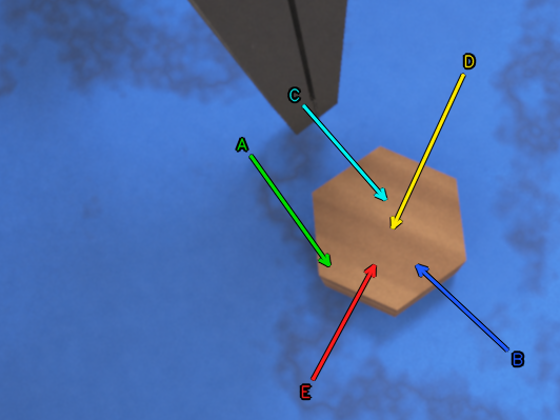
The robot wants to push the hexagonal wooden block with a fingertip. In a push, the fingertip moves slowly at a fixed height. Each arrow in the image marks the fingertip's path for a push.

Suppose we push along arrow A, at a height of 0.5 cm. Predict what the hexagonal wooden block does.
It slides, and turns counterclockwise by about 30° (seen from above).
